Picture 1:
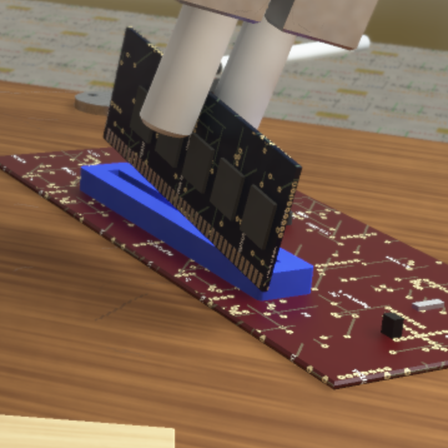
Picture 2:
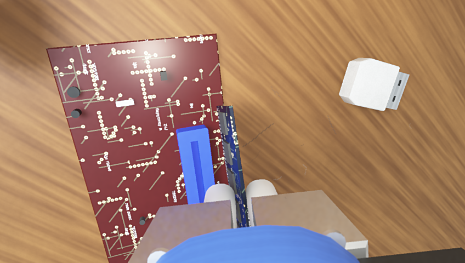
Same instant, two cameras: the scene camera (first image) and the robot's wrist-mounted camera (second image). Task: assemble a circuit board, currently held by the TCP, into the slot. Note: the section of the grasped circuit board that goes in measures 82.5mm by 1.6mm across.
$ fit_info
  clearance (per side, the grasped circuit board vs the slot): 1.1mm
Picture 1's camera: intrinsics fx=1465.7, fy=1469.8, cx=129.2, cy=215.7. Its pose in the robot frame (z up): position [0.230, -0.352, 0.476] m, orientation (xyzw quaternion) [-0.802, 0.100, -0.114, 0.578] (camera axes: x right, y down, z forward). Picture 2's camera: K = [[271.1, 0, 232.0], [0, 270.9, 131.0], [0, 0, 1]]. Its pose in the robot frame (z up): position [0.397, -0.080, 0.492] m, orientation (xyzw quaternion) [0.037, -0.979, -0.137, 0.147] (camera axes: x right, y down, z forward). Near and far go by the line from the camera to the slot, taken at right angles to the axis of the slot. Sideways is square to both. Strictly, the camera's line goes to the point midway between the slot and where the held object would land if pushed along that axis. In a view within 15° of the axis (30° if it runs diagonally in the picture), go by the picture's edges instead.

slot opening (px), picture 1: (186, 212)
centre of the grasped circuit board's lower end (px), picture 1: (178, 209)
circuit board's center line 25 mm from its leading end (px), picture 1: (199, 120)
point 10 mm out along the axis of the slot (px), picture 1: (189, 177)
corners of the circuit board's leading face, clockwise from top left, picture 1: (105, 141), (110, 140), (263, 288), (257, 288)
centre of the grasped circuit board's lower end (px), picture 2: (229, 181)
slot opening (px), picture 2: (204, 209)
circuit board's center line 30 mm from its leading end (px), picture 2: (243, 200)
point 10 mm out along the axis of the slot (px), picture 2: (207, 219)
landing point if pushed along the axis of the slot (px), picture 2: (225, 174)
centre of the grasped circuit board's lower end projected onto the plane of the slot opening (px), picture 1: (175, 239)
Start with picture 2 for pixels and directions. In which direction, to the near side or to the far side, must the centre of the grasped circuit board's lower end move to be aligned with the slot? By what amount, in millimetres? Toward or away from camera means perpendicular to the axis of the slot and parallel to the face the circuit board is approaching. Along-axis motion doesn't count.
far side, 14.6 mm
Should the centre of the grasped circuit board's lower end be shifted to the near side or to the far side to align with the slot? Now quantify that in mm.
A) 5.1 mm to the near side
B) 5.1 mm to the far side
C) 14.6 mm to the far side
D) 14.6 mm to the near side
C
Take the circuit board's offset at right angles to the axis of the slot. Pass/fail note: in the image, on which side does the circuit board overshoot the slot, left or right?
Right
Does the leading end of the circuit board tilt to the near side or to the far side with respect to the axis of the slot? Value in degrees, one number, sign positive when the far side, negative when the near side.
+12
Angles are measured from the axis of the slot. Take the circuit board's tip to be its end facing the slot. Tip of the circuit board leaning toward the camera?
No
